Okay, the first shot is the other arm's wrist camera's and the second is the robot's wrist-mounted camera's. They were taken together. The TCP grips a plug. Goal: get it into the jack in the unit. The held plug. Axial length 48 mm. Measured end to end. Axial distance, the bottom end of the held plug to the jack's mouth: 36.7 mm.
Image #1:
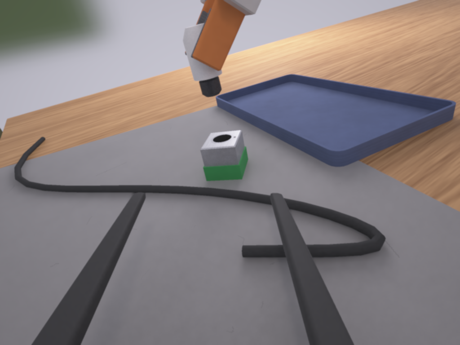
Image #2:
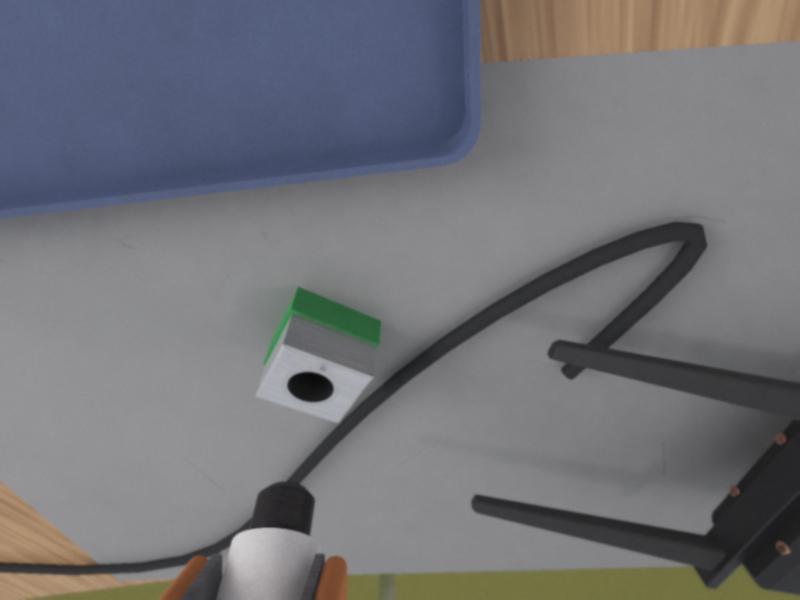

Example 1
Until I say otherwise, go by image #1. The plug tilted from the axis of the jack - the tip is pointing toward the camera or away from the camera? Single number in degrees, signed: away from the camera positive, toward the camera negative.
+1

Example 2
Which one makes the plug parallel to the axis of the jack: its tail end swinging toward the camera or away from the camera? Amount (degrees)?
away, 1°

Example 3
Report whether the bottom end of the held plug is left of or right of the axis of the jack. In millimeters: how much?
left, 0.1 mm

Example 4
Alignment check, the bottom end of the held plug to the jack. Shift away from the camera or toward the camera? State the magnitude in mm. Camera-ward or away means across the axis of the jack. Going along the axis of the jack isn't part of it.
toward, 0.1 mm

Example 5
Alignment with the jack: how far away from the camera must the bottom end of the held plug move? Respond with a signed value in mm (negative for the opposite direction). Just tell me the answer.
-0.1

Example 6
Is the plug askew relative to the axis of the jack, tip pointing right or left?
right
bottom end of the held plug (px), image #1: [212, 94]
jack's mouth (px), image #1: [222, 138]
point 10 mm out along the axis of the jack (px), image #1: [219, 127]
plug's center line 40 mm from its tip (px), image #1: [198, 38]
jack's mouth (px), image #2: [310, 387]
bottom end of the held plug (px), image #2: [288, 491]
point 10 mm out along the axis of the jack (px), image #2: [305, 411]
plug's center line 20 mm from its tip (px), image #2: [271, 573]
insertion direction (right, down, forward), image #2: [0.00, -0.61, 0.79]
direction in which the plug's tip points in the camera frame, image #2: [0.00, -0.65, 0.76]
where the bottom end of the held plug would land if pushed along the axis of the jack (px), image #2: [310, 387]
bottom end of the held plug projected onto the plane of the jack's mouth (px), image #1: [222, 138]
